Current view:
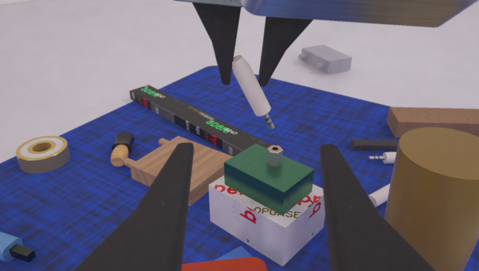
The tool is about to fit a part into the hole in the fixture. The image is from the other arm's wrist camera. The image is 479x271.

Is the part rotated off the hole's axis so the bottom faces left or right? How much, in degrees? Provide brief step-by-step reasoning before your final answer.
Bottom at [272, 128]
50 mm back along its center line: [236, 59]
If it were straight, that would be at [275, 47]
The difference has a component of 37.7 px left
At about 1.84 px/mm, that's 37.7 / 1.84 = 20.5 mm
Its top leans asin(20.5 / 50) = 24° that way, so its bottom points right
Answer: 24 degrees right

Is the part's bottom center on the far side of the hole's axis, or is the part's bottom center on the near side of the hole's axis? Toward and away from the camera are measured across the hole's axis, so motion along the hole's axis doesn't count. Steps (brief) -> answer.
Bottom at [272, 128], hole at [275, 148]
Gap along the axis ≈ 20.2 mm
Pushed straight in, it lands at [270, 156]
Its miss has a component of 8.0 px to the near side
Scale that way ≈ 0.82 px/mm
Offset = 8.0 / 0.82 = 9.8 mm
Answer: near side

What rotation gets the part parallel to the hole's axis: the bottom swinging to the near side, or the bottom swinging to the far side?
near side

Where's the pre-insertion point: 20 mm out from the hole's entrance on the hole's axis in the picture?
[276, 121]

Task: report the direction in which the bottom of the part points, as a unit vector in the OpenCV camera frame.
[0.42, 0.73, 0.54]
